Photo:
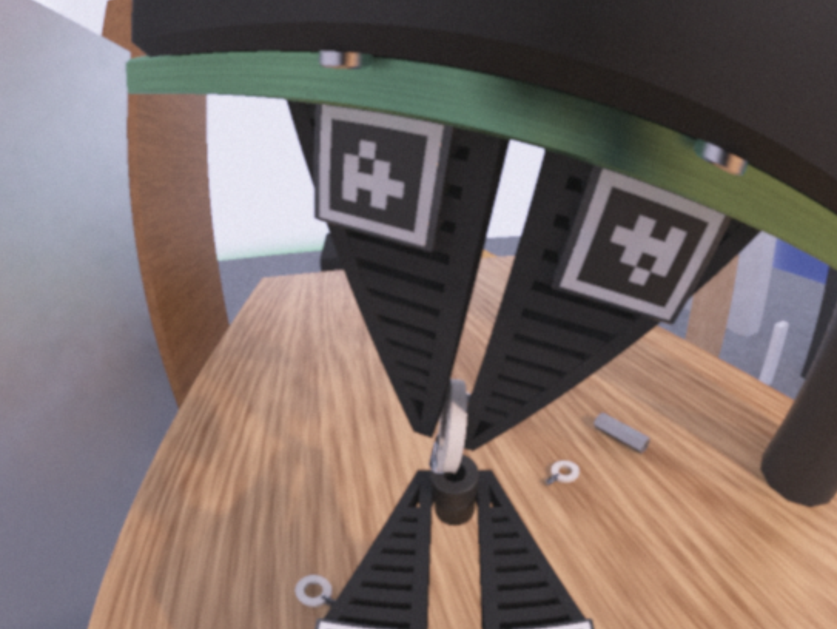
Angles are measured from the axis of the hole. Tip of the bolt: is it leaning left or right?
Left.

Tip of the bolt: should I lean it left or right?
Right.

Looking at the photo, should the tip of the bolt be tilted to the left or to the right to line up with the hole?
To the right.

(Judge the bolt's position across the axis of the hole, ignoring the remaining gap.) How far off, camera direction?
0.7 mm too far from the camera.

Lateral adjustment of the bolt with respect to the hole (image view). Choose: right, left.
Right

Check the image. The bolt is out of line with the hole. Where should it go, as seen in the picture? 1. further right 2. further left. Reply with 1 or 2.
1

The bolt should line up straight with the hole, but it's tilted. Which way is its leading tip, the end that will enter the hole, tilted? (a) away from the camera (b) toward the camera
a

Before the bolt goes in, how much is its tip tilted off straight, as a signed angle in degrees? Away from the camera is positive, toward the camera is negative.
+4°

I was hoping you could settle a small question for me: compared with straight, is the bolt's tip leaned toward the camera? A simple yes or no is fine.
No
